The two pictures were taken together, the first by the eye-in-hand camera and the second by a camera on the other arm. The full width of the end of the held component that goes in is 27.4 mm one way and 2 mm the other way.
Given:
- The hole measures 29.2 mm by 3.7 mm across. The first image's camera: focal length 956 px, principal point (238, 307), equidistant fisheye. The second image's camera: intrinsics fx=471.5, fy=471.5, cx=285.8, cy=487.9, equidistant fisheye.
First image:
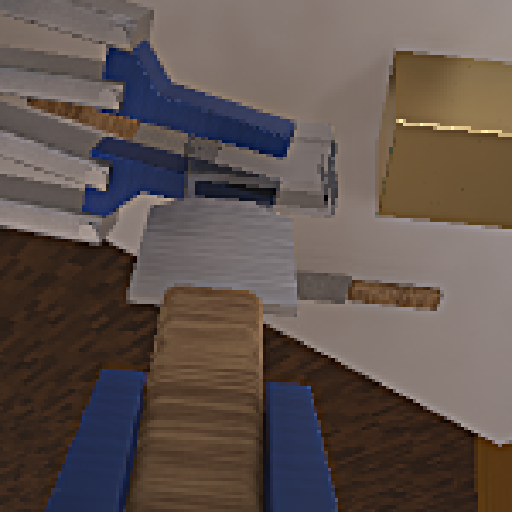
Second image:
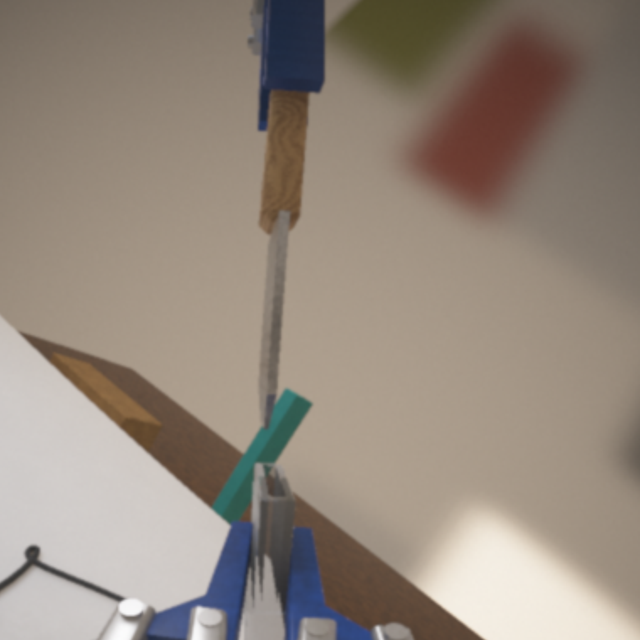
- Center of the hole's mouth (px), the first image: (261, 194)
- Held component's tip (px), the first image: (221, 201)
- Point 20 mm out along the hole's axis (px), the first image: (261, 233)
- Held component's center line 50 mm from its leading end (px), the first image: (210, 323)
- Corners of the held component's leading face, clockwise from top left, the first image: (193, 196), (250, 201), (250, 206), (192, 201)
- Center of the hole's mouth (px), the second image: (272, 479)
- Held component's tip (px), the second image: (264, 425)
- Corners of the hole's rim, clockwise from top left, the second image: (262, 465), (275, 465), (286, 497), (268, 496)
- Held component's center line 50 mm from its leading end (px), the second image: (279, 202)
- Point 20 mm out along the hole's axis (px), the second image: (279, 397)
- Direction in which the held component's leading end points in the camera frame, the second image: [-0.07, 0.96, 0.27]
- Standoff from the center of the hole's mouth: 14 mm
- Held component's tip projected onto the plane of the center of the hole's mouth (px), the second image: (259, 487)
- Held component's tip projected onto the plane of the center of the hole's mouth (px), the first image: (224, 175)
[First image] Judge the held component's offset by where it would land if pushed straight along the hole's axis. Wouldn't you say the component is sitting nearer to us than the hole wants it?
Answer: Yes
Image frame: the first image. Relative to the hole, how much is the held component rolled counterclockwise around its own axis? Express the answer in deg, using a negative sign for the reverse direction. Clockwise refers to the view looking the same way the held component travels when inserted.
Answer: 1
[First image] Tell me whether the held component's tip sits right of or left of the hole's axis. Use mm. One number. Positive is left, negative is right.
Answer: 8
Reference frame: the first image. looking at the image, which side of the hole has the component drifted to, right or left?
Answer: left
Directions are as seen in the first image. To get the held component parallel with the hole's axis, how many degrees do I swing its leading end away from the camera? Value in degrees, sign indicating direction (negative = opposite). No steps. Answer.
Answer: -1
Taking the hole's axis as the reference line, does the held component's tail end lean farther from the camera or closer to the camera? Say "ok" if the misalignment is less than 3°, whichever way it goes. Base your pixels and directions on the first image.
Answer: ok
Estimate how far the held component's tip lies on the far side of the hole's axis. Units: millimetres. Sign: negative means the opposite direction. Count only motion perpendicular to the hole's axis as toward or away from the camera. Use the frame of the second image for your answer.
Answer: -9
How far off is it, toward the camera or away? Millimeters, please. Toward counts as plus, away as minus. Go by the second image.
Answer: +9 mm
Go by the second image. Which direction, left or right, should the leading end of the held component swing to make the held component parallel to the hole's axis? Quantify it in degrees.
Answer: Left, 1°
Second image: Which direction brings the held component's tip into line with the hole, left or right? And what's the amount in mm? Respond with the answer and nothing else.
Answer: Right, 3 mm
